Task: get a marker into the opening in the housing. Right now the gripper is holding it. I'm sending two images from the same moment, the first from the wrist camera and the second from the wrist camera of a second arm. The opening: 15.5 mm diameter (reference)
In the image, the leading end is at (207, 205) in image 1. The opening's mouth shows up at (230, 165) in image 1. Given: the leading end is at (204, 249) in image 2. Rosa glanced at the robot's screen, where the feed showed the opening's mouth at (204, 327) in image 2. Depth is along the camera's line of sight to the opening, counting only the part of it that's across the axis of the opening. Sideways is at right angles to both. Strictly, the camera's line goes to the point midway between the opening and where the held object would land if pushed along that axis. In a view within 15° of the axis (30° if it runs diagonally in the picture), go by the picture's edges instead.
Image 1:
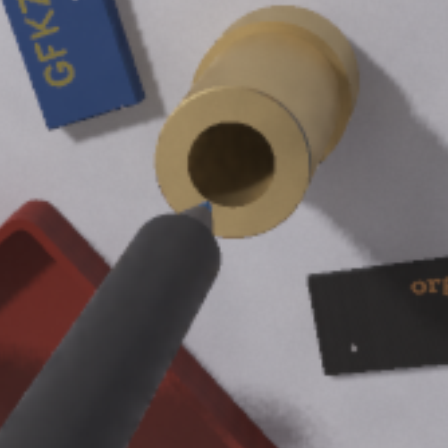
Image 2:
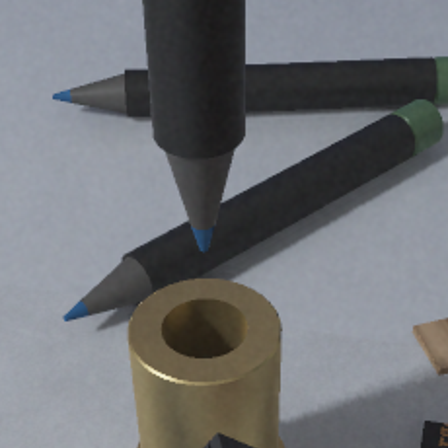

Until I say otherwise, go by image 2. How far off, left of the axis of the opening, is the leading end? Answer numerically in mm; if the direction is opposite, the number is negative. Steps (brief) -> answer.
Leading end at (204, 249), opening at (204, 327)
Gap along the axis ≈ 18.2 mm
Pushed straight in, it lands at (207, 329)
Its miss has a component of 2.8 px right
Scale that way ≈ 5.62 px/mm
Offset = 2.8 / 5.62 = 0.5 mm
=> -0.5
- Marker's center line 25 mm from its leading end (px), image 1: (171, 263)
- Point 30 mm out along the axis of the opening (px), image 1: (192, 227)
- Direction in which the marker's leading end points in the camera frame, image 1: [0.35, -0.51, 0.79]
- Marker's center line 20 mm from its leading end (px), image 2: (199, 144)
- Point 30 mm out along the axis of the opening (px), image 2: (198, 187)
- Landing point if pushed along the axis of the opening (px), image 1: (229, 168)
